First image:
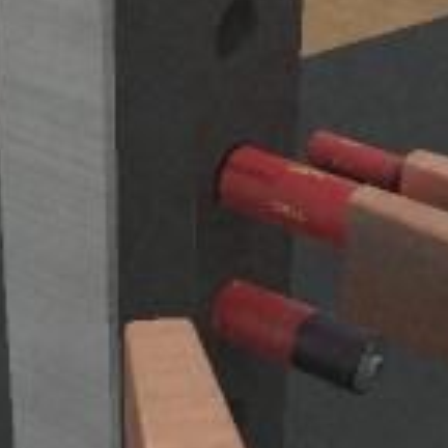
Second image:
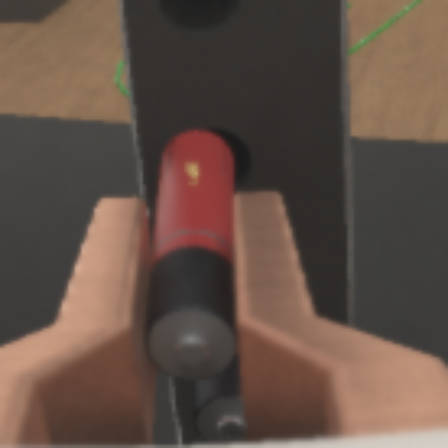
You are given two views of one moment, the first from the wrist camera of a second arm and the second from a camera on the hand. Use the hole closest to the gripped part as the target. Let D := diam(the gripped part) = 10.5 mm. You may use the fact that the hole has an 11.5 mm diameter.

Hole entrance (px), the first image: x=233, y=176
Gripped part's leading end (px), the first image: x=236, y=176
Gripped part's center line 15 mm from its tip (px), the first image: x=313, y=203
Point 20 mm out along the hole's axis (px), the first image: x=335, y=211
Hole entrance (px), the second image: x=213, y=163
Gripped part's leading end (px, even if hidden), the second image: x=197, y=161
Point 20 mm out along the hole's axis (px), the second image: x=212, y=232
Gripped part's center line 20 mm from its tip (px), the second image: x=195, y=232
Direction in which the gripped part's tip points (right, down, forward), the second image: [-0.12, -0.35, 0.93]
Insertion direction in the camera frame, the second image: [-0.12, -0.35, 0.93]
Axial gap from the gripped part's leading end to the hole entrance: 2 mm
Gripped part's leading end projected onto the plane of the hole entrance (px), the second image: x=198, y=155
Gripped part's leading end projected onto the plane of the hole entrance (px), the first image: x=226, y=173
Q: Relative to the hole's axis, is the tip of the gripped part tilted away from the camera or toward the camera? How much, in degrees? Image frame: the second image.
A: 0°
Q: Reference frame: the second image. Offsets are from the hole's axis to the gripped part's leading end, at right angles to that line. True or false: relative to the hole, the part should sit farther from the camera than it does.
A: True
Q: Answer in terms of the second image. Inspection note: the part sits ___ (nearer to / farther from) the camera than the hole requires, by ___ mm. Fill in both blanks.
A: Nearer to, 1 mm
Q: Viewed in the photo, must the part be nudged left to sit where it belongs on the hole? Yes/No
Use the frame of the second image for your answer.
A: No
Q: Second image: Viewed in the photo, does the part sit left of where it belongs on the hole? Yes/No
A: Yes
